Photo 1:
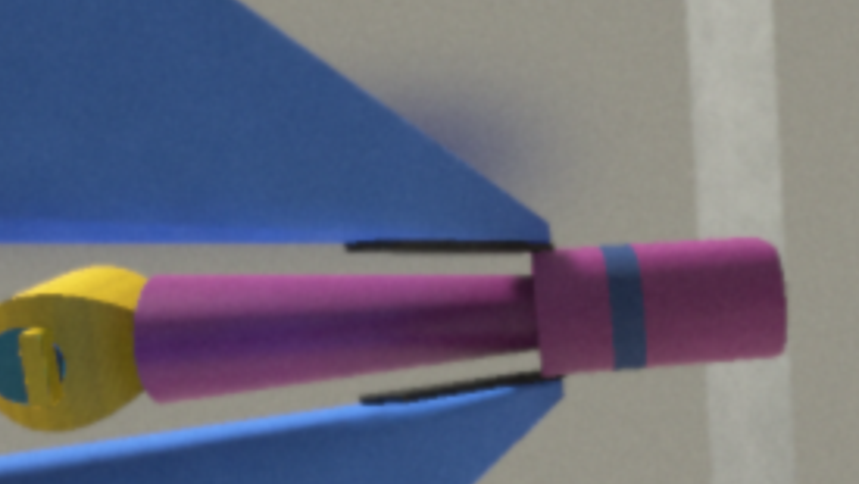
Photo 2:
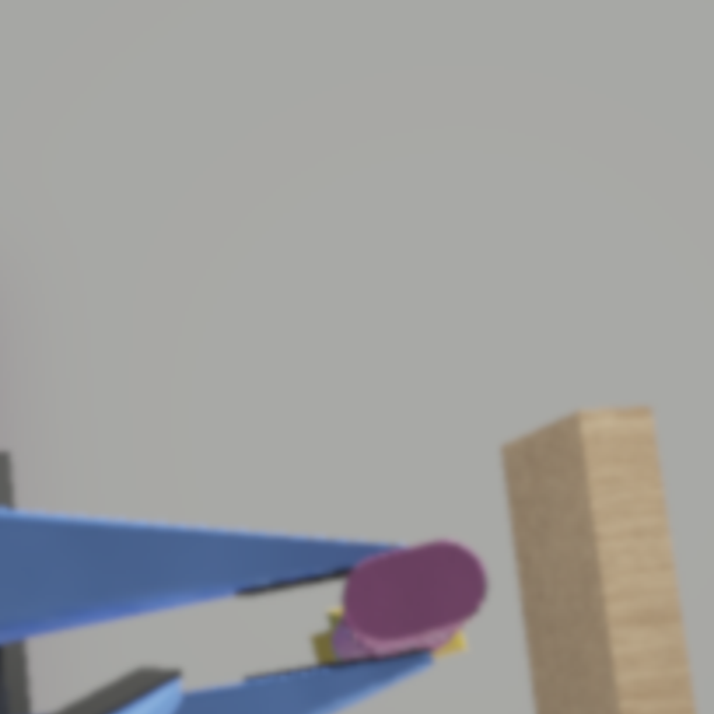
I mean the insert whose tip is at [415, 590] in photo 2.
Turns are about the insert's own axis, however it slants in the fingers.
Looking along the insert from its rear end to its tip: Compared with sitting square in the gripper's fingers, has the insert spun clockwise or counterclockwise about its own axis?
Clockwise
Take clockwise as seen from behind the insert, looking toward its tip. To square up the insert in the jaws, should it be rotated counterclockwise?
Yes
